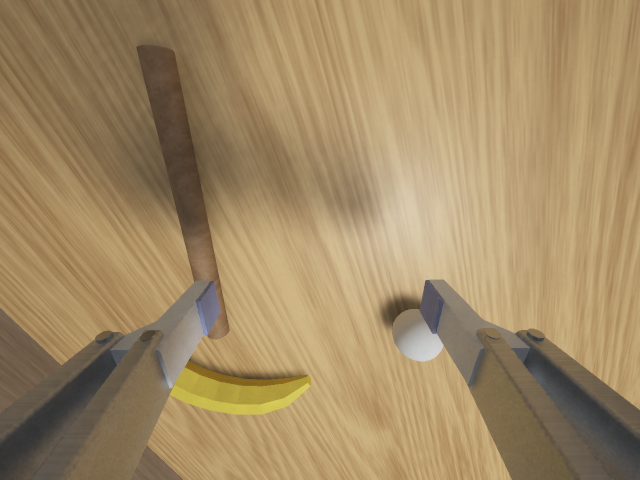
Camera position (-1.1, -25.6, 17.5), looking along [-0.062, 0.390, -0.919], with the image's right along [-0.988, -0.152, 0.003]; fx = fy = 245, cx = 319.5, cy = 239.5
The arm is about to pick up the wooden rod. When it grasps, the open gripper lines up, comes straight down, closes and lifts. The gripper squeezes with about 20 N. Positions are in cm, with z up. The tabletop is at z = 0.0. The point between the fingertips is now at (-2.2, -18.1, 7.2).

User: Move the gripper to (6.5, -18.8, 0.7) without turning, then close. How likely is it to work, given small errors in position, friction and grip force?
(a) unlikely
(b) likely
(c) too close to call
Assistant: b
